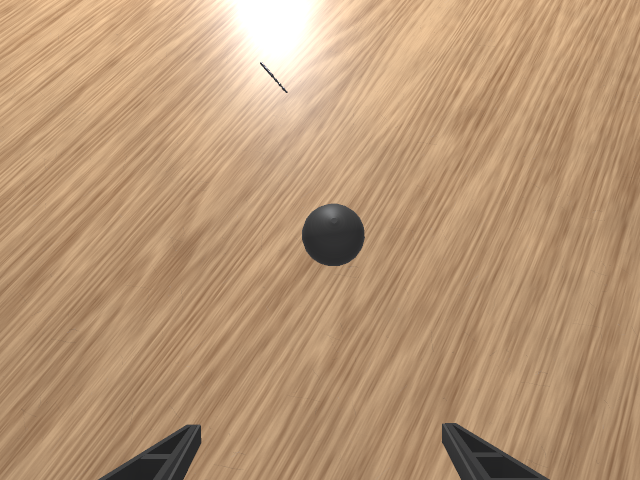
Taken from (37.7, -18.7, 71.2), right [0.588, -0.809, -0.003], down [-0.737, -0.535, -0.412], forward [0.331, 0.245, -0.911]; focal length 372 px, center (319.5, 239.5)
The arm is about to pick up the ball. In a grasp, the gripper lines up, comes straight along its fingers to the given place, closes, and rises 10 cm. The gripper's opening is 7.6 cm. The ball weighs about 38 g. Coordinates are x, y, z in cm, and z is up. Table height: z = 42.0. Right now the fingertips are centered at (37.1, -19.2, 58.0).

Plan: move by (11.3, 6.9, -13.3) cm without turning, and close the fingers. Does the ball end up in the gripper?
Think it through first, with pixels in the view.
Open fingertips: (286, 235) and (383, 234)
Their height above the table: 2.7 cm
Way in: clear.
The fingers overlap it by 2.3 cm from their tips.
Width at the pads: 4.8 cm
Once gripped, the pads press on it head-on.
Weight: about 38 g
Center of mass: (333, 235)
The pads can hold that.
Answer: Yes.
